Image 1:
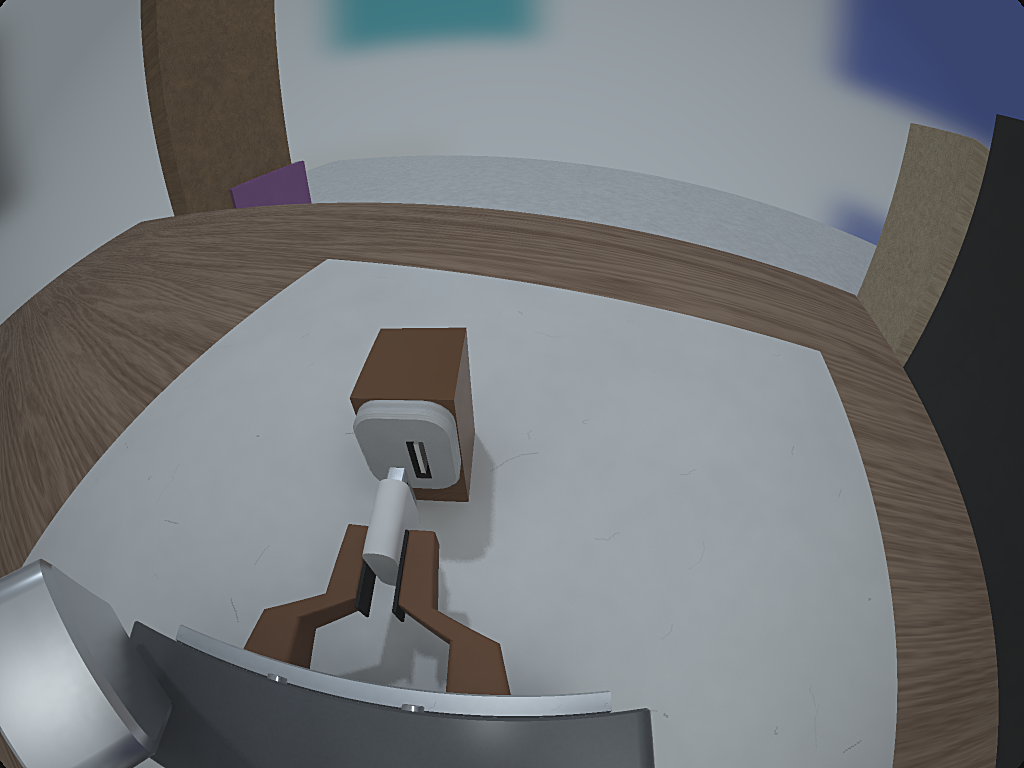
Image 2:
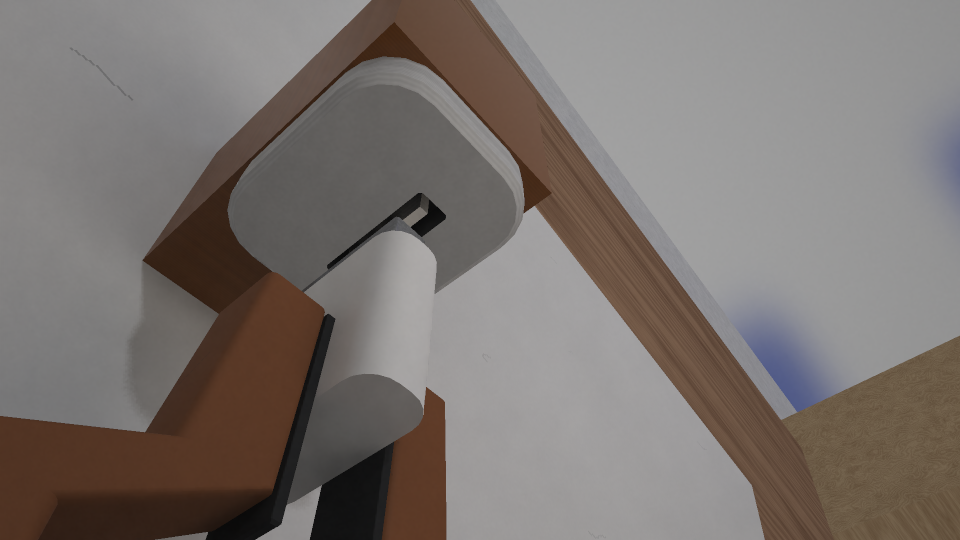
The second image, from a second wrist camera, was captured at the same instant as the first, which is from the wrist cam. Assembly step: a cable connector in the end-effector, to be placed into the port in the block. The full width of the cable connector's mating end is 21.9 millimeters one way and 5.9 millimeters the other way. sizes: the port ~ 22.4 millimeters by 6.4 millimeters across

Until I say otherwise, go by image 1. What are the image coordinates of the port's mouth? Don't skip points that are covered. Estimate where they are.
(419, 461)
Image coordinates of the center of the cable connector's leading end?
(403, 485)
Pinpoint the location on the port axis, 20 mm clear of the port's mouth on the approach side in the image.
(410, 507)
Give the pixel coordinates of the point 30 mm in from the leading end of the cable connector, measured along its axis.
(388, 563)
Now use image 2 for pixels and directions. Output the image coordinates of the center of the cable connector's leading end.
(359, 268)
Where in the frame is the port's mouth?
(384, 242)
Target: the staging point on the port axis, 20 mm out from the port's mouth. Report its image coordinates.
(368, 322)
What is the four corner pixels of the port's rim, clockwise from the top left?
(324, 266), (420, 190), (448, 217), (352, 289)
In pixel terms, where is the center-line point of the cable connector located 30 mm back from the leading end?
(320, 426)
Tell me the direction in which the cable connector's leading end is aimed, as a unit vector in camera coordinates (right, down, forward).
[0.00, -0.59, 0.80]
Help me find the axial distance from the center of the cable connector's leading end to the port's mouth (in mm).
11 mm
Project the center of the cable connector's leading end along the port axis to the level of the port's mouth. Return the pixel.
(369, 226)
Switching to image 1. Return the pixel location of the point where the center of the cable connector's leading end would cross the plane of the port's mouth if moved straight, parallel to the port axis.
(409, 460)
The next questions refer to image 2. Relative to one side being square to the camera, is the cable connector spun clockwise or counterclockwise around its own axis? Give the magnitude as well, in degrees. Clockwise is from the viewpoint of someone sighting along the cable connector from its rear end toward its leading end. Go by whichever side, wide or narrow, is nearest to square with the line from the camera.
clockwise, 32 deg
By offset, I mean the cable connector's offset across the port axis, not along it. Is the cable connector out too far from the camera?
No
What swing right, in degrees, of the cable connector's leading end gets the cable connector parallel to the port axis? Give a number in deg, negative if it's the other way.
0
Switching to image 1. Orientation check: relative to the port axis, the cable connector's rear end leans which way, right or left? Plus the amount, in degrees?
0 deg
